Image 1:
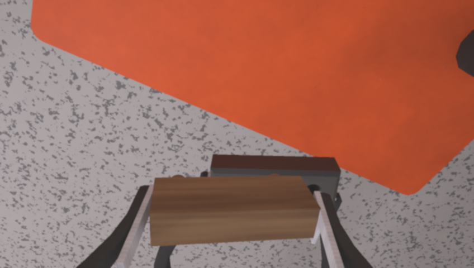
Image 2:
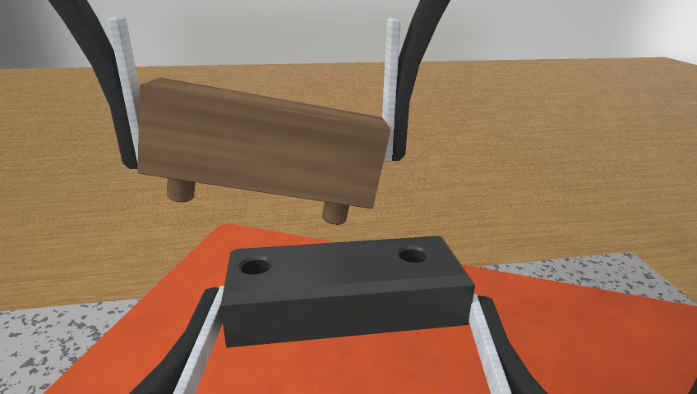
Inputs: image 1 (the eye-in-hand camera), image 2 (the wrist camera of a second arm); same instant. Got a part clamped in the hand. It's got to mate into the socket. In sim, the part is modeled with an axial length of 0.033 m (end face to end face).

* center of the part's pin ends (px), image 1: [226, 180]
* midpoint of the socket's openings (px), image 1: [269, 190]
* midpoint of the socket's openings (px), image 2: [336, 259]
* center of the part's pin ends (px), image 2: [258, 209]
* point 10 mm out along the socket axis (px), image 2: [336, 229]
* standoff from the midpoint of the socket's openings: 11 mm
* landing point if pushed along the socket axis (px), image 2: [261, 240]
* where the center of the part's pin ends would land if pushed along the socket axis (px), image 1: [228, 167]
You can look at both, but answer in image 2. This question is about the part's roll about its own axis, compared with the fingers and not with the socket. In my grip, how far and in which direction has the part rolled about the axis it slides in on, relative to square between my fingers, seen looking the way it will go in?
3° clockwise
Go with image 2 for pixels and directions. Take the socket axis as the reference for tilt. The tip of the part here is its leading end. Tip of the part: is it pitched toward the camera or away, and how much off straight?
Toward, 2°
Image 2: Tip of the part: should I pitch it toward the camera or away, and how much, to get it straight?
Away, 2°
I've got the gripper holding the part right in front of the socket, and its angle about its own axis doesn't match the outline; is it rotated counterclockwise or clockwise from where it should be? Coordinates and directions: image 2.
It's rotated 5° clockwise from where it should be.
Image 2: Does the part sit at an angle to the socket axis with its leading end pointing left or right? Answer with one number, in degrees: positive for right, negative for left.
-11
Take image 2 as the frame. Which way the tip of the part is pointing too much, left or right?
It points too much to the left.
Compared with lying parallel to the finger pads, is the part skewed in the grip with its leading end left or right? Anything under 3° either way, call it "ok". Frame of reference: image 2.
left
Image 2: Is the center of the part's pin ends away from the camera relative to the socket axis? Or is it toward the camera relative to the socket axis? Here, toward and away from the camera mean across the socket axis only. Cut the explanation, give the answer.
away
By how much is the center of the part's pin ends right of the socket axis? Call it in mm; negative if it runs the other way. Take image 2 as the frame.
-22
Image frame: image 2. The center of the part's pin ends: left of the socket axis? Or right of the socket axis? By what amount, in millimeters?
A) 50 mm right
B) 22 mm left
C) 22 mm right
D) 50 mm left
B
